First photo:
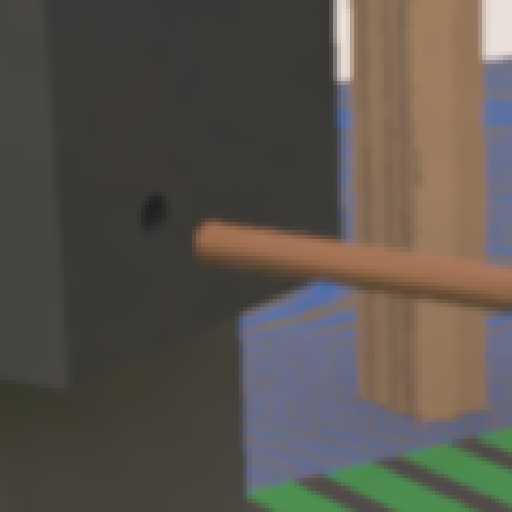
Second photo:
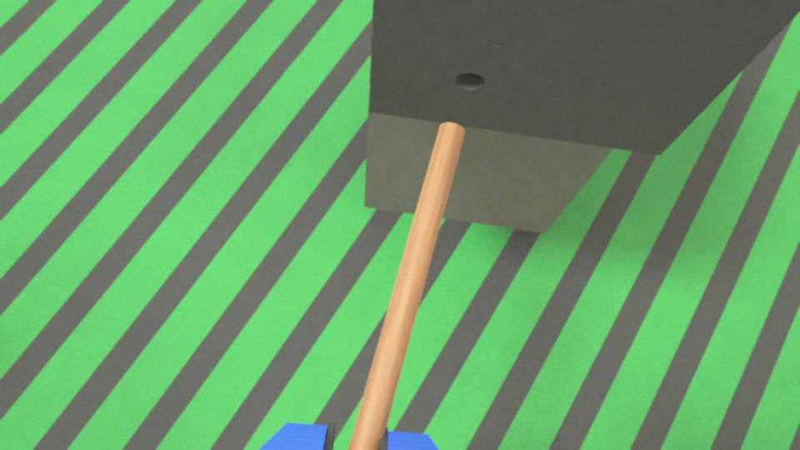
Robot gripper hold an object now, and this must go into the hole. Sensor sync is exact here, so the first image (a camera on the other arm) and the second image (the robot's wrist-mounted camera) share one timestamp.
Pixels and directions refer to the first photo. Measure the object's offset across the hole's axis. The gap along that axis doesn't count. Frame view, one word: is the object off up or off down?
down
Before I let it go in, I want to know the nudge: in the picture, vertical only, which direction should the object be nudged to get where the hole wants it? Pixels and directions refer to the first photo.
Up
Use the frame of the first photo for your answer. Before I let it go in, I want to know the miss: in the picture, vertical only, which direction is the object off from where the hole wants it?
Down
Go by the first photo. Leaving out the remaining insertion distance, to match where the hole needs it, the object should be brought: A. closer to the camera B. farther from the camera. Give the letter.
B
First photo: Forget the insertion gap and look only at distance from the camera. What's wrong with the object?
Too close to the camera.
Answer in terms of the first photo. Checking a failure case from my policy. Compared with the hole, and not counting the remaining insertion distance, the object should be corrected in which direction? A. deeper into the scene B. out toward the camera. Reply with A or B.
A
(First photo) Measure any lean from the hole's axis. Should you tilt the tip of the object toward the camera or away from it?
toward
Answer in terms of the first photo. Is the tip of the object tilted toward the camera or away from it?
away
